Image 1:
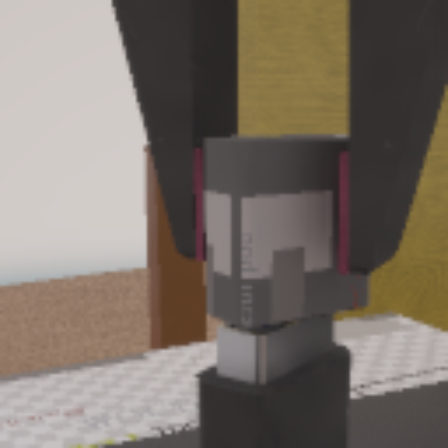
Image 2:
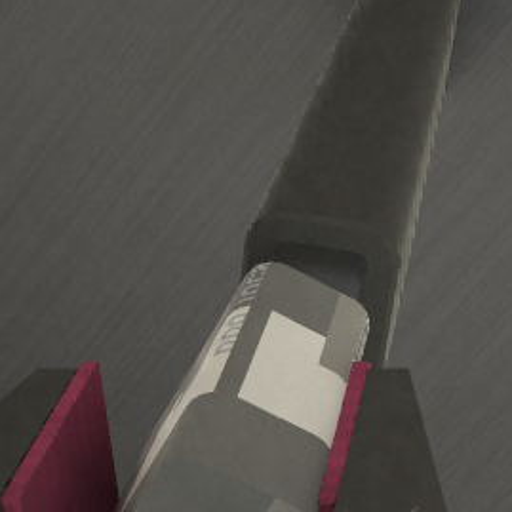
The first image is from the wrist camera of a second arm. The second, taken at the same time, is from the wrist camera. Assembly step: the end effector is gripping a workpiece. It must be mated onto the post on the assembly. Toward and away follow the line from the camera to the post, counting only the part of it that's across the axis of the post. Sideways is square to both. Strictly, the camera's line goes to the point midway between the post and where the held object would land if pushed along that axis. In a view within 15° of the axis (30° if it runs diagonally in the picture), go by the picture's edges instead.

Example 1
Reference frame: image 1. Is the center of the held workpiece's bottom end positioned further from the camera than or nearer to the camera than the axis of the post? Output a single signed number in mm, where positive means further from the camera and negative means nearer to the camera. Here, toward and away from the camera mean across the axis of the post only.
-3
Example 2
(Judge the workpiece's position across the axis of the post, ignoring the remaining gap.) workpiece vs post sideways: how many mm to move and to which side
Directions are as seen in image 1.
2 mm, left
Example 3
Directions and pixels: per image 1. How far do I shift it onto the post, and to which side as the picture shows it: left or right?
2 mm to the left
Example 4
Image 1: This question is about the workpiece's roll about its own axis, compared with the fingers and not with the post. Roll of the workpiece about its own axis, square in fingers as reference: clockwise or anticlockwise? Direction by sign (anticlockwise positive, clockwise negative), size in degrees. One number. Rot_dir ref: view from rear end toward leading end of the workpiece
-31
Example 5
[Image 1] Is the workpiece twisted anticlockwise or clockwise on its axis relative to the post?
clockwise
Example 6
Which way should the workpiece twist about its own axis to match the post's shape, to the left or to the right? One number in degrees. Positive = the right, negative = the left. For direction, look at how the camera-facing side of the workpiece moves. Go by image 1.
+21
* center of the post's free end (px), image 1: (278, 315)
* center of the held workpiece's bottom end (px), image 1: (289, 309)
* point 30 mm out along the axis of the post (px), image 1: (278, 144)
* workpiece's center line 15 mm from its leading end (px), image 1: (290, 222)
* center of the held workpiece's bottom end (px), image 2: (257, 383)
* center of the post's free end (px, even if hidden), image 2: (294, 391)
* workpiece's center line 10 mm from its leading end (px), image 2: (232, 448)
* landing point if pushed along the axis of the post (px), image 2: (261, 371)
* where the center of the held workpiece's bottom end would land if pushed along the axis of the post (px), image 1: (289, 320)
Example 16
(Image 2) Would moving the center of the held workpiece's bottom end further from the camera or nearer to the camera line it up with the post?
further
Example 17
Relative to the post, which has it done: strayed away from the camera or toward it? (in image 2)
toward
